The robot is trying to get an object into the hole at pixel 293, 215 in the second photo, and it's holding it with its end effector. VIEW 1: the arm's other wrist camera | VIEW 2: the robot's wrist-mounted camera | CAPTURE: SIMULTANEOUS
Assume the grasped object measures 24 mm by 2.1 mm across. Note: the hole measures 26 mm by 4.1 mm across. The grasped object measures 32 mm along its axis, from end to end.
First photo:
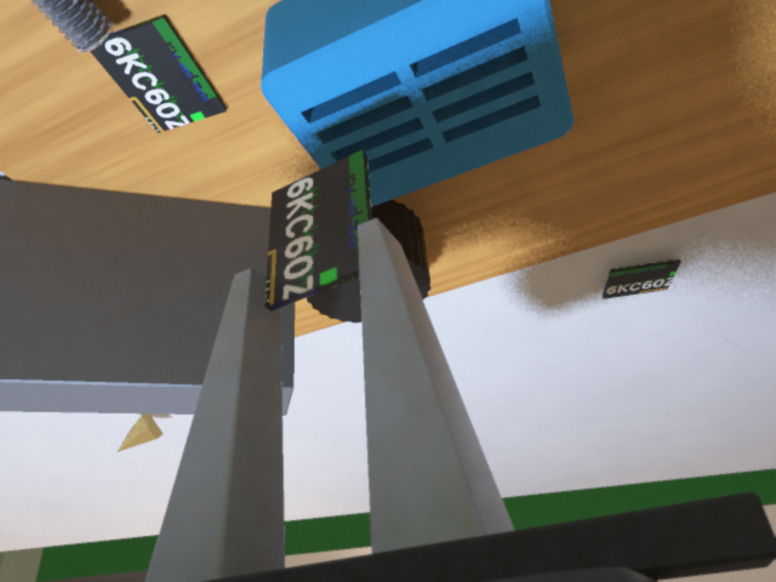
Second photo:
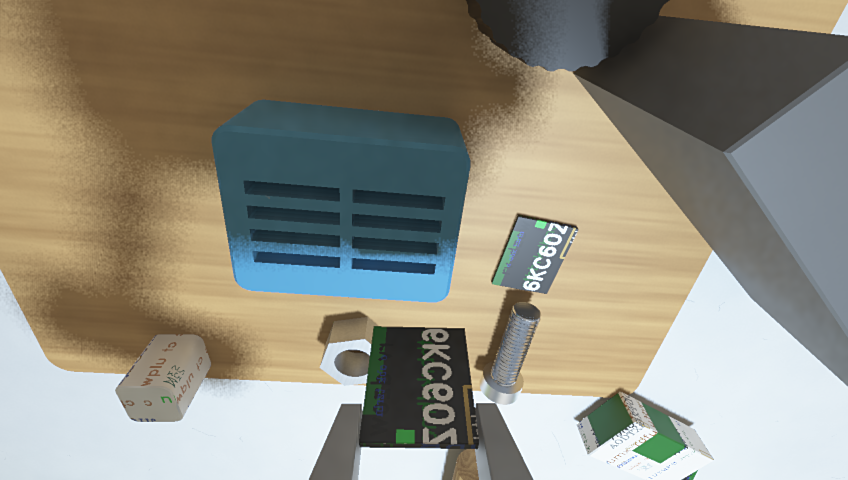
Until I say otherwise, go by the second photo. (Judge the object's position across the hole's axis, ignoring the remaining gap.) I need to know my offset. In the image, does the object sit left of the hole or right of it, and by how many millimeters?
Right of it, 39.7 mm

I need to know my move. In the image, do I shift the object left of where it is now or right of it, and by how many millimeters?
Left of it, 39.7 mm

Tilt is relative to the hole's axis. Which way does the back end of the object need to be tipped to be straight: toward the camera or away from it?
The back end needs to be tipped toward the camera.

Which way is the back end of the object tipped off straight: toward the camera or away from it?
The back end is tipped away from the camera.

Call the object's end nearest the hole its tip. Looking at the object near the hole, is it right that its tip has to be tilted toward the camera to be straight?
No

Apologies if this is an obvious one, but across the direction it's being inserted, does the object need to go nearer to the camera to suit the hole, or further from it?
nearer

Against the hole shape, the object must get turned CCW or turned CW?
CW

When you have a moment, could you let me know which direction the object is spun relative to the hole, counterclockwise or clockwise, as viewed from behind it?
Counterclockwise

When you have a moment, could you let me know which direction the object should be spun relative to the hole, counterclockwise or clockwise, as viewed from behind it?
Clockwise
